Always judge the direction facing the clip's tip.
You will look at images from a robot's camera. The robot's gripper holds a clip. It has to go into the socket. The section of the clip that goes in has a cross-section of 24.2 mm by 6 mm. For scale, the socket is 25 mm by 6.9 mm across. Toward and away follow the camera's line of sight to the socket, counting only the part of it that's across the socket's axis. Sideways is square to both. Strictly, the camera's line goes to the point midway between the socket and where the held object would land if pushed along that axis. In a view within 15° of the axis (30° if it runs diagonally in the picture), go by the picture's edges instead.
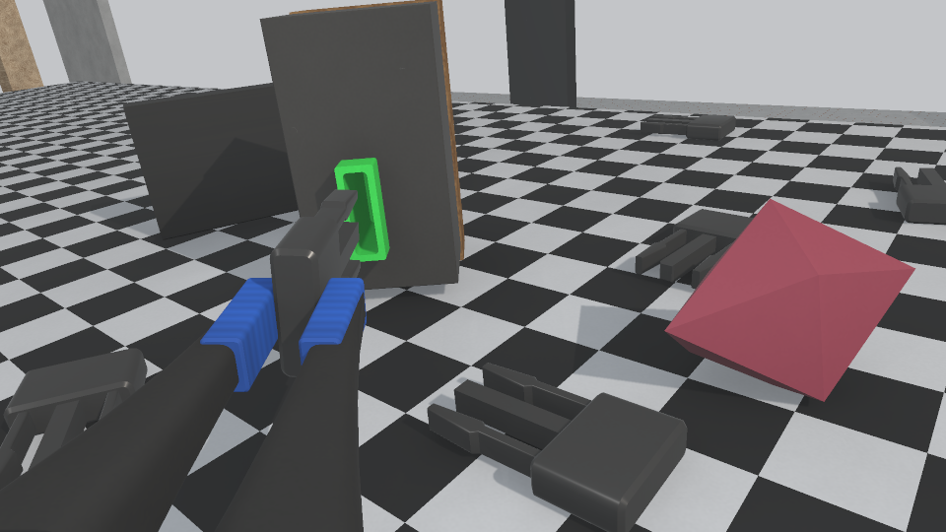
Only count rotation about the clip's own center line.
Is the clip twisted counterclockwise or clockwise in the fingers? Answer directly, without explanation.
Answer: Counterclockwise
